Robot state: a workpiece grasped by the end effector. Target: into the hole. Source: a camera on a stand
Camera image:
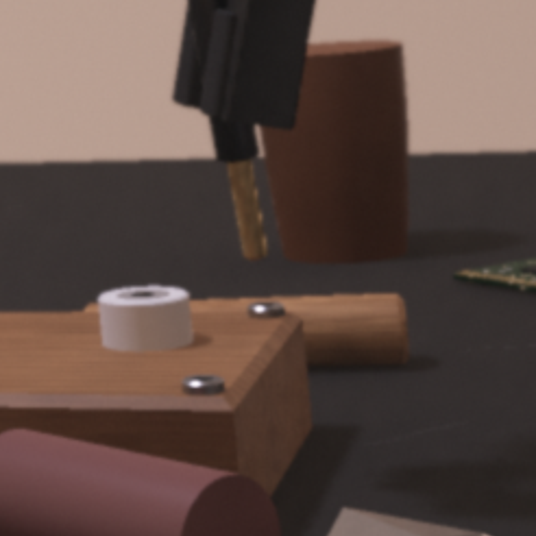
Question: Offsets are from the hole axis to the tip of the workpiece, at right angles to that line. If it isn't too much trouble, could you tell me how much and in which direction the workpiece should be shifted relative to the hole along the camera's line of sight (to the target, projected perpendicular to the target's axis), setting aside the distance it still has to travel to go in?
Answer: 15.9 mm away from the camera
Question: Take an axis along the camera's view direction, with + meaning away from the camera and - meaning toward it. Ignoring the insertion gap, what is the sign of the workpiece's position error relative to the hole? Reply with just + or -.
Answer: -
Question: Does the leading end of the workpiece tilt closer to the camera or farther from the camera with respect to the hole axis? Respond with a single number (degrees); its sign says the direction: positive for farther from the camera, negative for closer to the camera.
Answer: 4
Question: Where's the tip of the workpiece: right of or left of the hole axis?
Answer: Right
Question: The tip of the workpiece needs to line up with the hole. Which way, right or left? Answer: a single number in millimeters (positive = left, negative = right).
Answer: 19.8
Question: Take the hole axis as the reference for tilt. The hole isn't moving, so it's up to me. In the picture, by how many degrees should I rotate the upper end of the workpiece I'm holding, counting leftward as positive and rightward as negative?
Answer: -5°
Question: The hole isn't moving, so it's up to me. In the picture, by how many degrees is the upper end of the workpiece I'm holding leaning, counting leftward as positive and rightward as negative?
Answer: 5°
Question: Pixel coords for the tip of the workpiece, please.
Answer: [256, 257]
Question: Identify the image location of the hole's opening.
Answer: [143, 294]
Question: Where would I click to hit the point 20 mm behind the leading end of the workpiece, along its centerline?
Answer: [236, 145]
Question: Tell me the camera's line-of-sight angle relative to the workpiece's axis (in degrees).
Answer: 76
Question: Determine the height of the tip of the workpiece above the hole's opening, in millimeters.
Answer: 8.5
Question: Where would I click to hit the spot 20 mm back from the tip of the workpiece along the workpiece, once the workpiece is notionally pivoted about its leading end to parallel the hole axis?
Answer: [245, 143]
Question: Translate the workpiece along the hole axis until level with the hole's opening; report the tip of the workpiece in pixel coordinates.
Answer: [260, 306]
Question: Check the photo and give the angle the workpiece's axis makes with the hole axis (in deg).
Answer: 6
